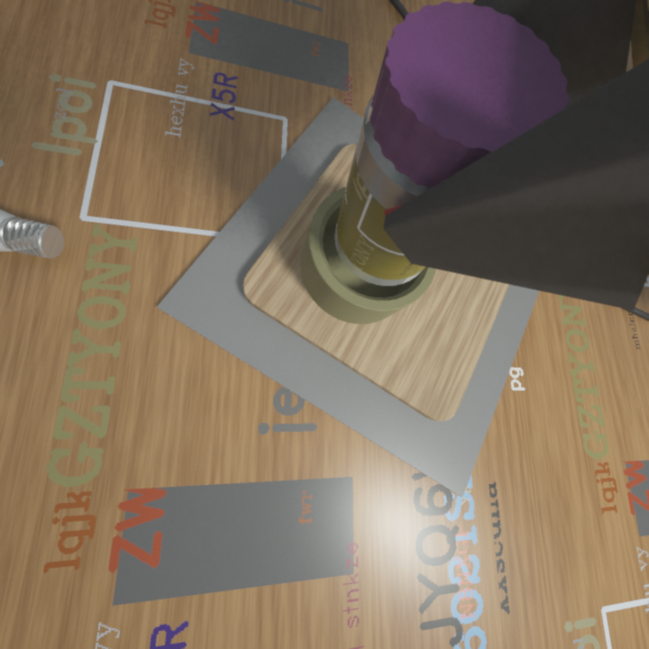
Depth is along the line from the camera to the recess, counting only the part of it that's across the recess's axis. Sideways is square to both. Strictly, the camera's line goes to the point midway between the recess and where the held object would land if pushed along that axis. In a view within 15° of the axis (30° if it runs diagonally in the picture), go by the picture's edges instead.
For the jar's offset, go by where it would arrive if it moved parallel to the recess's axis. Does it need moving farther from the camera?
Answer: Yes.
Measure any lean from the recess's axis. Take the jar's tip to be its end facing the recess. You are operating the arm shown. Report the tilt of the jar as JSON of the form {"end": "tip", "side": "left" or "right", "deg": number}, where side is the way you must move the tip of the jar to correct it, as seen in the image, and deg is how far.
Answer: {"end": "tip", "side": "left", "deg": 6.2}
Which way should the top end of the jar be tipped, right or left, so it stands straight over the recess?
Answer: It should be tipped right.
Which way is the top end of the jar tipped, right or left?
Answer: It's tipped left.
